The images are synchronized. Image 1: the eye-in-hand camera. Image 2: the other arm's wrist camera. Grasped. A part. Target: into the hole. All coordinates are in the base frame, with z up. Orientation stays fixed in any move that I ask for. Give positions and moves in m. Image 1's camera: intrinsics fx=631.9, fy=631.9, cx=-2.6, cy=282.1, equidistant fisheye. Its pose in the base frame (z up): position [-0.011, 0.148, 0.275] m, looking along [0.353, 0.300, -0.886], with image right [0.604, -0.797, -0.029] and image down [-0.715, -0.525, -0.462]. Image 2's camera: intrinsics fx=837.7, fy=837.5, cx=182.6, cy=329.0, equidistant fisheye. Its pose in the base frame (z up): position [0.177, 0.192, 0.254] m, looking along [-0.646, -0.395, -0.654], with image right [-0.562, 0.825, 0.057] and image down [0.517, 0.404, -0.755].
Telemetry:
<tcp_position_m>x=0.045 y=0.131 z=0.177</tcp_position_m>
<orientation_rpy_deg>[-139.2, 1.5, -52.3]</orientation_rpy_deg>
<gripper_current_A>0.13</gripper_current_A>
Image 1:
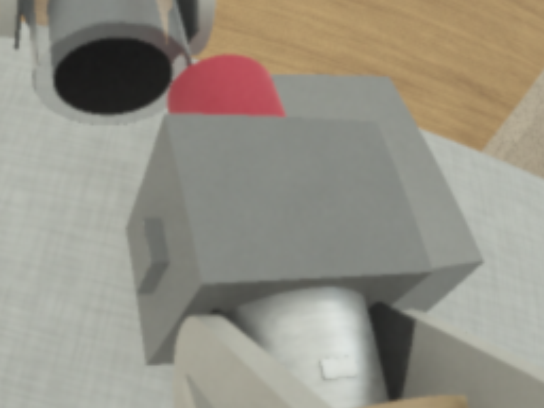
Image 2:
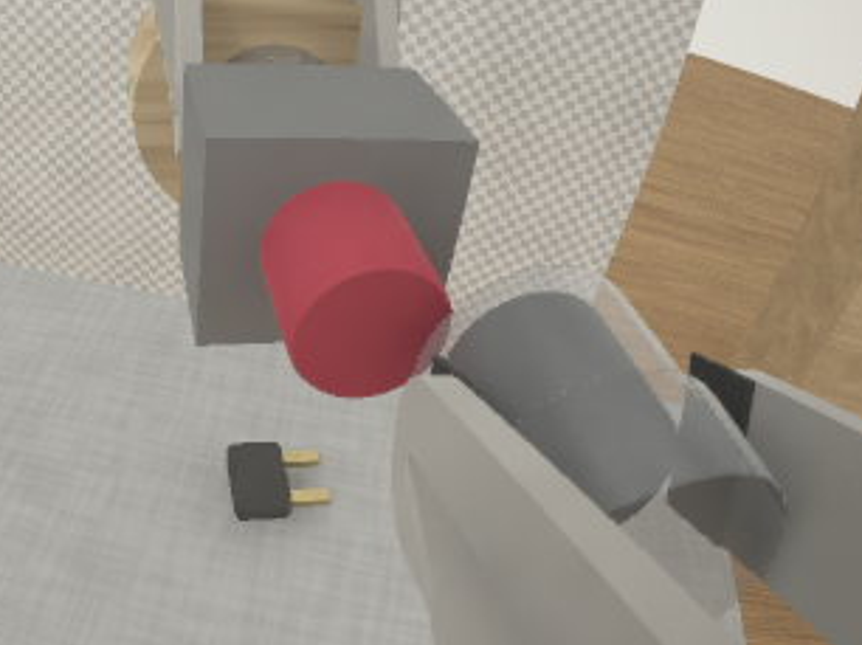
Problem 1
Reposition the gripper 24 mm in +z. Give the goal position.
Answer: x=0.045 y=0.131 z=0.201
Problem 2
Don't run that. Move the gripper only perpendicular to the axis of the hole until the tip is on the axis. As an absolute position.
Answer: x=0.031 y=0.149 z=0.175
